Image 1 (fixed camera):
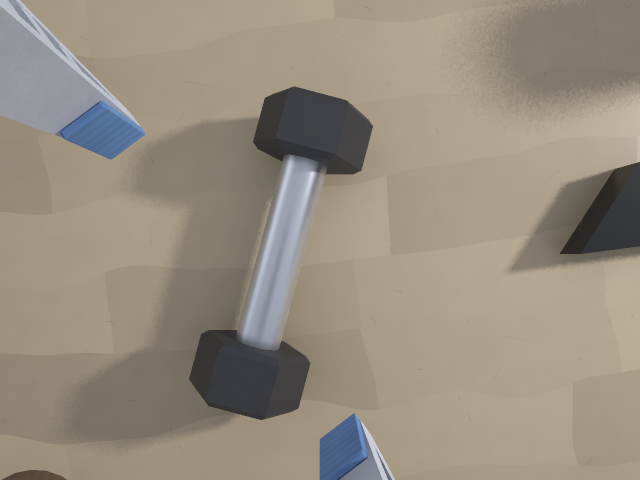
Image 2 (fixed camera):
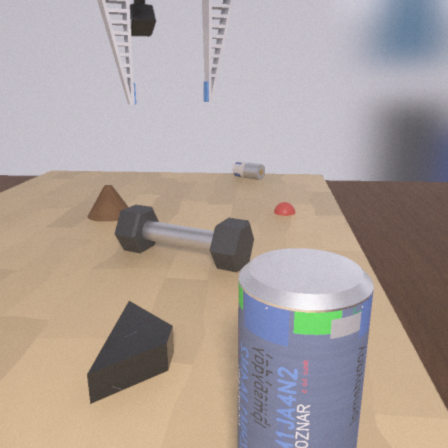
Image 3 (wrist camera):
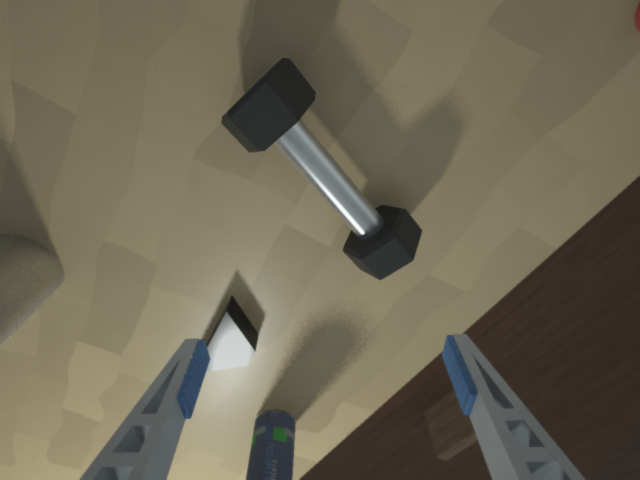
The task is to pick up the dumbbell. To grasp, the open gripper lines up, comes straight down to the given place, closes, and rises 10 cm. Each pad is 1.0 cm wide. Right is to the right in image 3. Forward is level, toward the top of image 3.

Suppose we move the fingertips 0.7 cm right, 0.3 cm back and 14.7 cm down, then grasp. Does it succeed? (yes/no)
no
